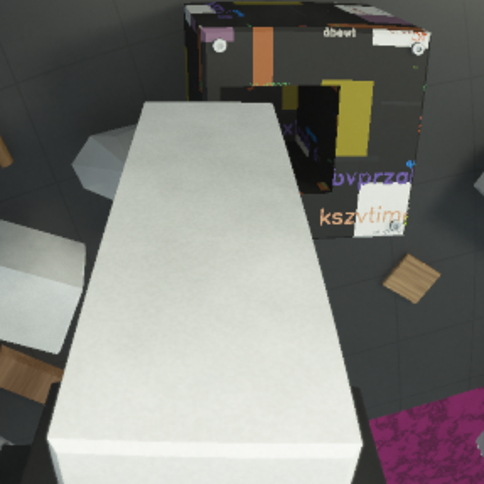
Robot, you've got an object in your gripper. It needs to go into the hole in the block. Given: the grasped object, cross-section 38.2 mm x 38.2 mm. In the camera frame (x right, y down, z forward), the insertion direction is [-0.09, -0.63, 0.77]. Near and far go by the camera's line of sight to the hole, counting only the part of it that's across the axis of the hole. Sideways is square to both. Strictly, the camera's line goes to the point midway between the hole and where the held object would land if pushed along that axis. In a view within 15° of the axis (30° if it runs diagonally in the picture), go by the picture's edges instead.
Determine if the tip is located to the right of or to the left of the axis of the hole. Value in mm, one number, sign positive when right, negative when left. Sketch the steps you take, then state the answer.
Tip at [208, 158], hole at [279, 142]
Gap along the axis ≈ 12.9 mm
Pushed straight in, it lands at [203, 144]
Its miss has a component of 69.2 px left
Scale that way ≈ 2.97 px/mm
Offset = 69.2 / 2.97 = 23.3 mm
Answer: -23.3

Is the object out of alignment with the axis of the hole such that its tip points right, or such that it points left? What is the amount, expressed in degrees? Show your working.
Tip at [208, 158]
50 mm back along its center line: [207, 234]
If it were straight, that would be at [233, 233]
The difference has a component of 23.1 px left
At about 4.06 px/mm, that's 23.1 / 4.06 = 5.7 mm
Its back end leans asin(5.7 / 50) = 7° that way, so its tip points right
Answer: Right, 7°

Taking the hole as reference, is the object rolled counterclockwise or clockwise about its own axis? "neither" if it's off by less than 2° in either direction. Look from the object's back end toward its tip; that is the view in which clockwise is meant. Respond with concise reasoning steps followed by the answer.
Across its tip, its midline runs from [151, 158] to [265, 159]
Matched to the hole, that would run from [151, 159] to [265, 158]
So it's rolled about 1° clockwise
Answer: neither
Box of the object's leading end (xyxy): [149, 104, 267, 209]
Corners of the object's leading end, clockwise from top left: [149, 104], [267, 105], [262, 209], [153, 208]
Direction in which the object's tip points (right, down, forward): [0.04, -0.63, 0.77]
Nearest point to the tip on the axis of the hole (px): [288, 156]
